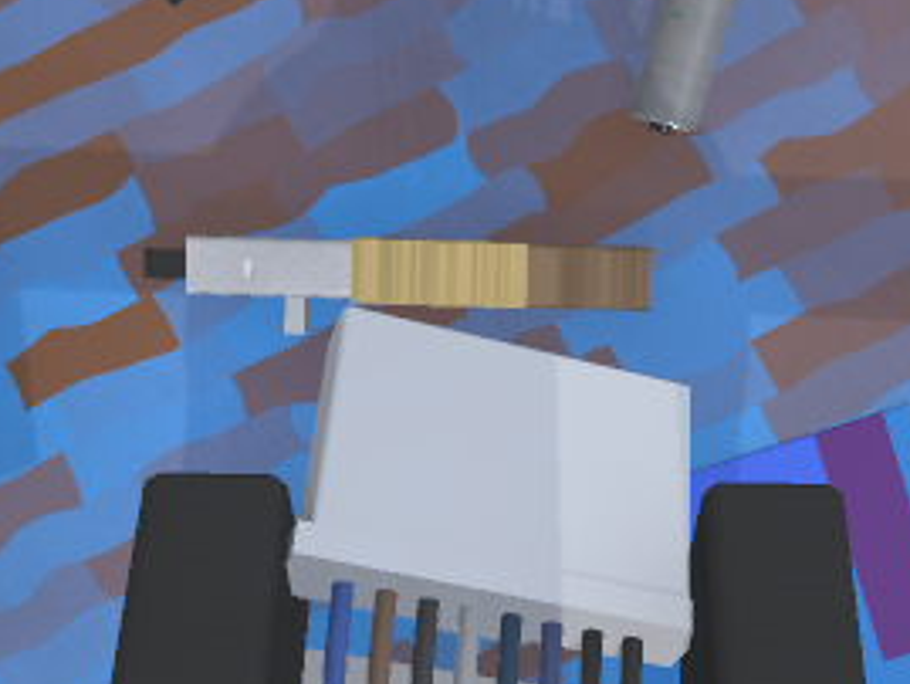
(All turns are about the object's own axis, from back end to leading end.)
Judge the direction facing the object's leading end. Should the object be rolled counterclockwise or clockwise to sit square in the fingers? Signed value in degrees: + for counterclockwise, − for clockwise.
-17
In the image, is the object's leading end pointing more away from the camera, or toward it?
Away
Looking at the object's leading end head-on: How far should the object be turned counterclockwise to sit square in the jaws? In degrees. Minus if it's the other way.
-17
